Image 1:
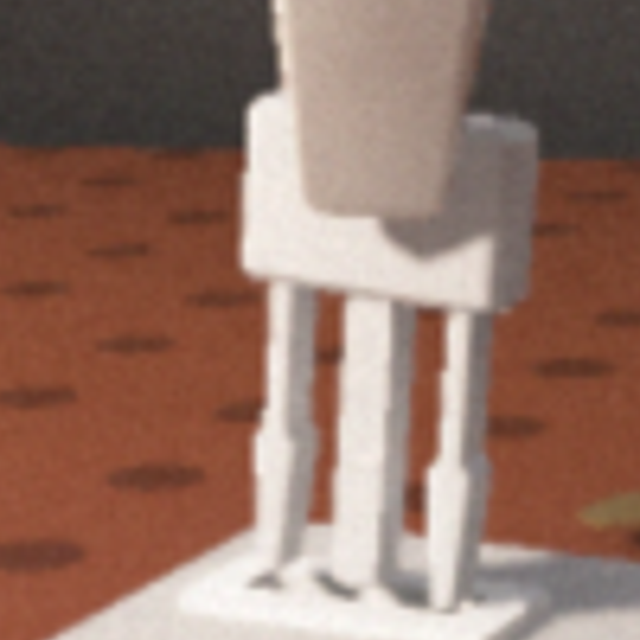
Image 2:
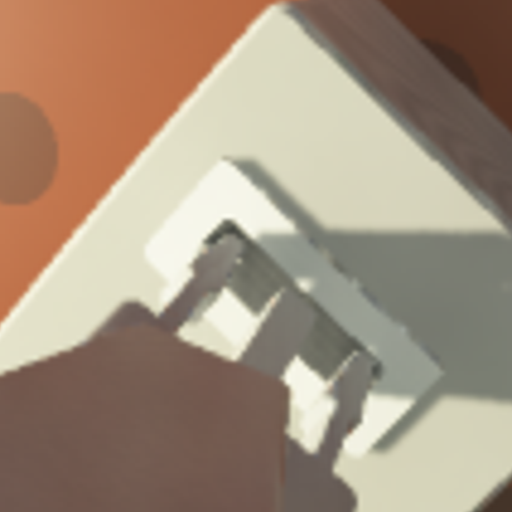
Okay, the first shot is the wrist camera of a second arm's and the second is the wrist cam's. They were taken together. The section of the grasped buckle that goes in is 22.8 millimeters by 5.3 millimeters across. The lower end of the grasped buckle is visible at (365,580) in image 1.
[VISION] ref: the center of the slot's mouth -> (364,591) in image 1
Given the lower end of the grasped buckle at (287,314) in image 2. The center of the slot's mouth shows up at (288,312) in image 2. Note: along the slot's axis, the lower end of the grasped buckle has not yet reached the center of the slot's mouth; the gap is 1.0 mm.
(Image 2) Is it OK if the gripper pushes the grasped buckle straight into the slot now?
No. Tilt the grasped buckle's back end 4.4° left and 2.4° up in the image, pivoting on its tip. Then slide it straight in.

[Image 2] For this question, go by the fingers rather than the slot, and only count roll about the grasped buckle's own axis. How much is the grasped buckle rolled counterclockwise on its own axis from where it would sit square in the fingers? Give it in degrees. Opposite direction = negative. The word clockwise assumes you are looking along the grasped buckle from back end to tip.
-22.5
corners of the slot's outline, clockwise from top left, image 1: (239,586), (270,568), (492,596), (464,616)
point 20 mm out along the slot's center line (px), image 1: (358,387)
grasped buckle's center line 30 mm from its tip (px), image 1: (383,273)
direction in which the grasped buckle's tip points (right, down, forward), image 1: [-0.04, 0.97, 0.26]
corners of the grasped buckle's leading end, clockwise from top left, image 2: (231,231), (375,362), (344,394), (200,265)
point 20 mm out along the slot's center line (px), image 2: (229,374)
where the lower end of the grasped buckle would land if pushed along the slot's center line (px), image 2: (290,312)
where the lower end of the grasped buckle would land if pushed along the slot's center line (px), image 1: (365,591)

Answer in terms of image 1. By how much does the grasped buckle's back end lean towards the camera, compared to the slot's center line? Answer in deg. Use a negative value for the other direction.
1.1
